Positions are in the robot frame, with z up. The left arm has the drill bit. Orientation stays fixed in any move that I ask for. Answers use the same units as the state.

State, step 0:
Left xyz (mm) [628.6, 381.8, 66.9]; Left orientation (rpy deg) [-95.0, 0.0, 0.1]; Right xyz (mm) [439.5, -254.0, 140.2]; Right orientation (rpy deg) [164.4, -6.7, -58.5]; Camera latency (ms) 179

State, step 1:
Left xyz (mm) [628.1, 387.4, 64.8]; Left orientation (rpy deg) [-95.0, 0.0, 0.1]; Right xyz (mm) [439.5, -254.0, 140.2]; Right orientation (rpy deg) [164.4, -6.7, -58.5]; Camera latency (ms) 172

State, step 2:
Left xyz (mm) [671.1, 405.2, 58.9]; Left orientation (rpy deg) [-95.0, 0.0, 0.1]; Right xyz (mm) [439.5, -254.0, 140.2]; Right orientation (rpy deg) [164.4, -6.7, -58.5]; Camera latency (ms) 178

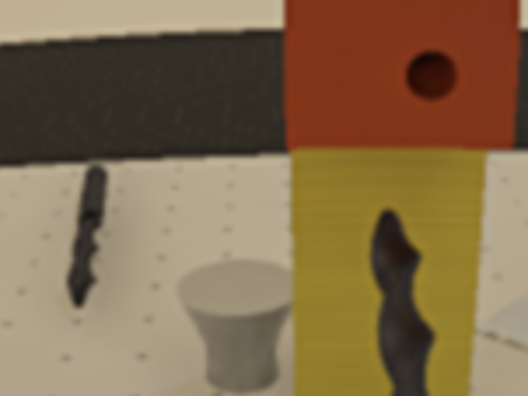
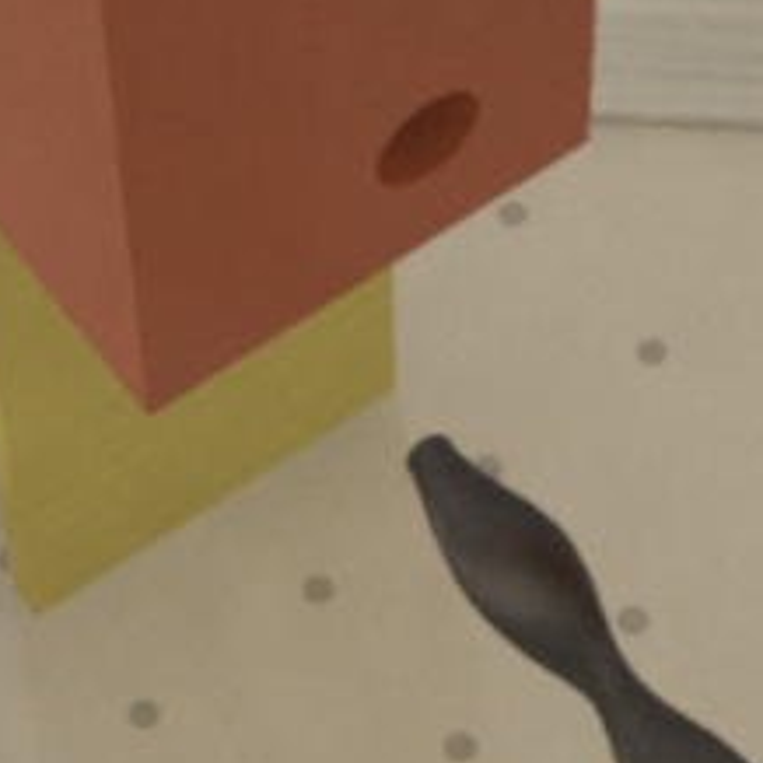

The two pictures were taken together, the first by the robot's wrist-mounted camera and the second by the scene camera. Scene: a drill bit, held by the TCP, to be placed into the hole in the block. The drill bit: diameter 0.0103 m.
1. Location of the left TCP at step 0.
[628.6, 381.8, 66.9]
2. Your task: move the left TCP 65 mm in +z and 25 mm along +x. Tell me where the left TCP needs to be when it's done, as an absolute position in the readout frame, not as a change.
[696.1, 405.2, 123.9]
